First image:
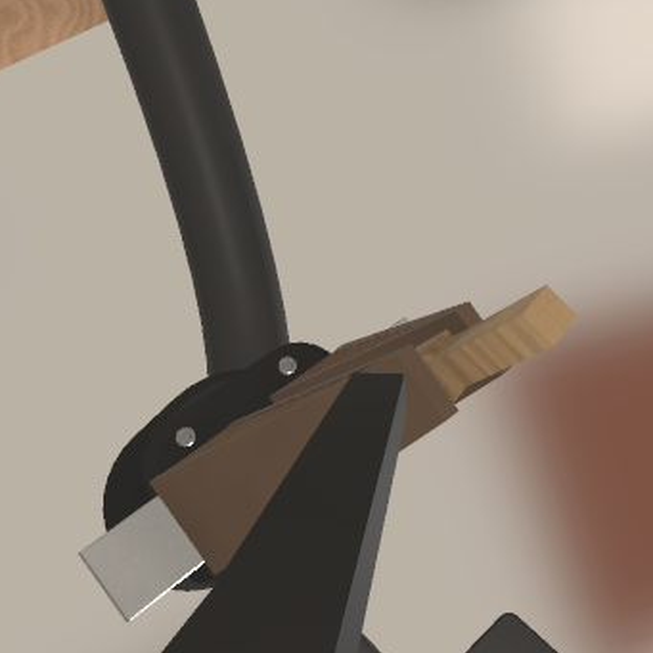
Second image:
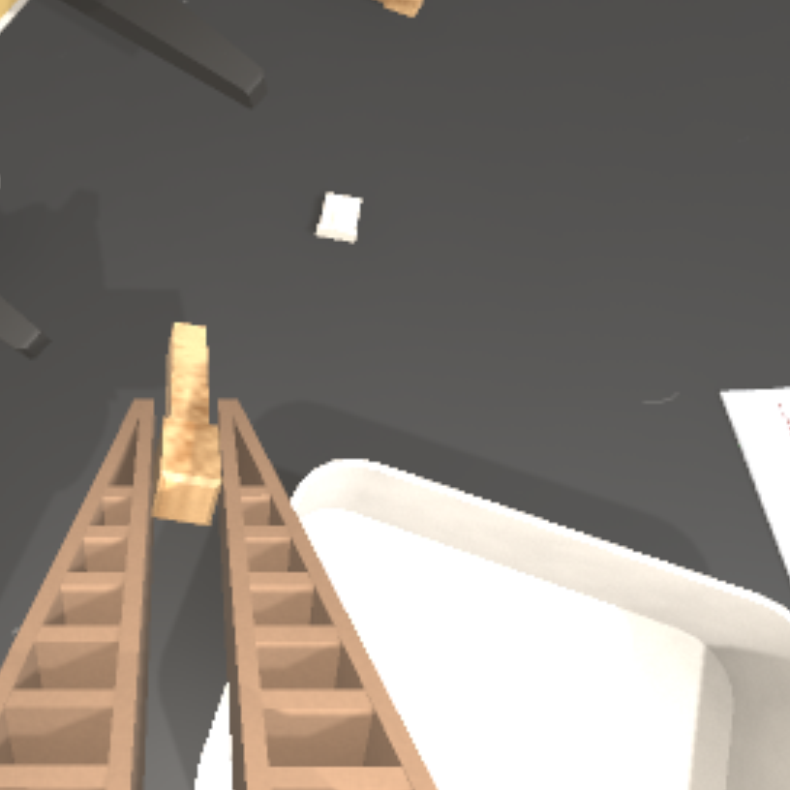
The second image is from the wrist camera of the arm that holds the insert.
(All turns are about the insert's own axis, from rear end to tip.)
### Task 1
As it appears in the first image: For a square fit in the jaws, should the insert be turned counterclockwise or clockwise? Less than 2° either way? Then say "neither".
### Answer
Clockwise
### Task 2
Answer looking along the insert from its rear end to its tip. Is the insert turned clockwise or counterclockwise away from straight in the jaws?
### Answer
Clockwise
